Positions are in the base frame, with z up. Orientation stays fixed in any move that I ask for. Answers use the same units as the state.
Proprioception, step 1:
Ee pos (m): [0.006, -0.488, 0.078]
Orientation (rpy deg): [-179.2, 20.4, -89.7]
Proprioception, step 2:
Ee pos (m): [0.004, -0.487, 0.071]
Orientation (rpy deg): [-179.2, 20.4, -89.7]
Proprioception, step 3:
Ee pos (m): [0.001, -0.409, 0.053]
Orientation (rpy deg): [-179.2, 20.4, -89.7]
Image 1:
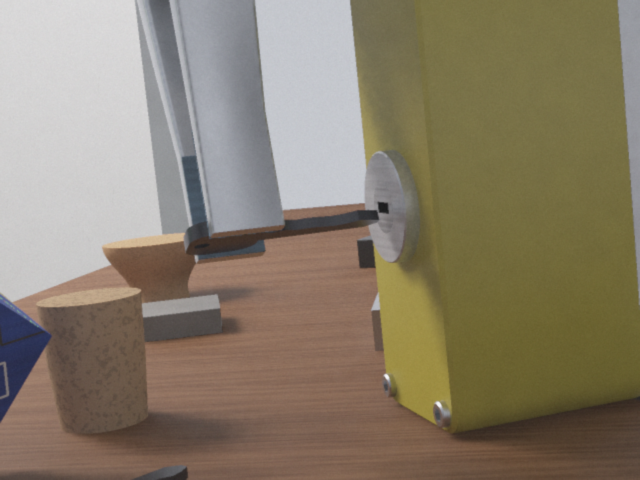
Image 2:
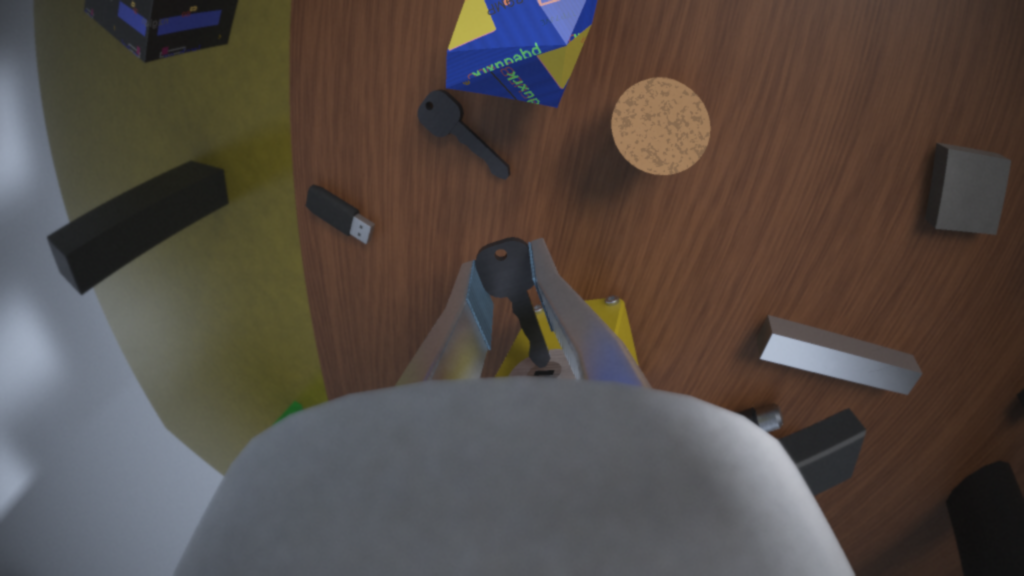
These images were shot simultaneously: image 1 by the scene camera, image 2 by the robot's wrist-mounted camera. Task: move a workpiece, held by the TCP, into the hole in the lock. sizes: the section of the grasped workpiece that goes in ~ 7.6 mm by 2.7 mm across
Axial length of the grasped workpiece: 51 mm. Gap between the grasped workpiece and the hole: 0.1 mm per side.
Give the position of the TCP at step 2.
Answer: [0.004, -0.487, 0.071]
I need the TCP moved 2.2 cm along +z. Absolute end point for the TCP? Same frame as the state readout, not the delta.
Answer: [0.001, -0.409, 0.075]
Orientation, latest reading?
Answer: [-179.2, 20.4, -89.7]
